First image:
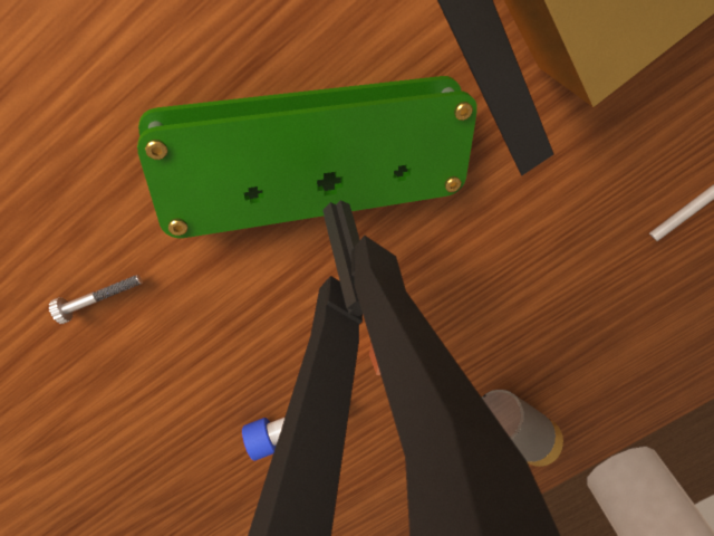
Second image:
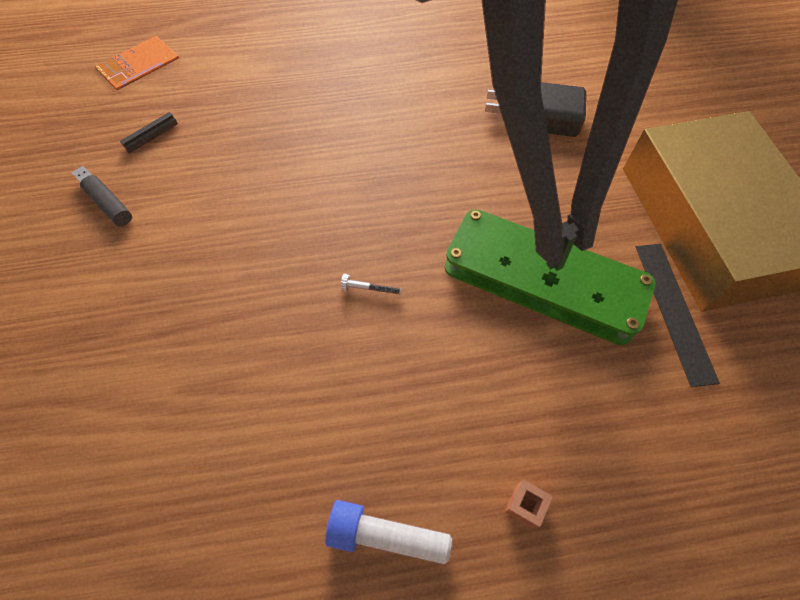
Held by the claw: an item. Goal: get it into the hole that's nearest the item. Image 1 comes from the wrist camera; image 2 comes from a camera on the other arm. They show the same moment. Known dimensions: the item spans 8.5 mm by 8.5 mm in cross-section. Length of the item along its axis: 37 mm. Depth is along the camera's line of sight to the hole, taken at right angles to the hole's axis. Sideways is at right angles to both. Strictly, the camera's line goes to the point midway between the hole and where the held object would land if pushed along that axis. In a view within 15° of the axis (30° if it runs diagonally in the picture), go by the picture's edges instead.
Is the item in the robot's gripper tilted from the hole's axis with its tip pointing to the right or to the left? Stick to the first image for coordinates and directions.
Right
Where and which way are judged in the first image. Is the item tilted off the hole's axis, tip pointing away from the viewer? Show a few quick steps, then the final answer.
Tip at (336, 210)
20 mm back along its center line: (349, 259)
If it were straight, that would be at (353, 248)
The difference has a component of 9.0 px away from the viewer
At about 2.5 px/mm, that's 9.0 / 2.5 = 3.6 mm
Its tail end leans asin(3.6 / 20) = 10° that way, so its tip points toward the viewer
Final answer: No
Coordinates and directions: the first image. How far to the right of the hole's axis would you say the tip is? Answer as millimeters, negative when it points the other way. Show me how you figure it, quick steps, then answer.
Tip at (336, 210), hole at (330, 183)
Gap along the axis ≈ 15.3 mm
Pushed straight in, it lands at (325, 184)
Its miss has a component of 4.3 px to the left
Scale that way ≈ 2.94 px/mm
Offset = 4.3 / 2.94 = 1.5 mm
Final answer: -1.5
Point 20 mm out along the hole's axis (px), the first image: (345, 217)
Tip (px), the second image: (555, 263)
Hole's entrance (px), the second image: (550, 279)
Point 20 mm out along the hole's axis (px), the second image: (560, 259)
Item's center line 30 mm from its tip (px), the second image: (565, 237)
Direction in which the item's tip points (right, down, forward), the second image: [0.14, 0.31, 0.94]
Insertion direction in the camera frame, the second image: [0.01, 0.47, 0.89]
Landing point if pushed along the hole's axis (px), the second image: (547, 278)
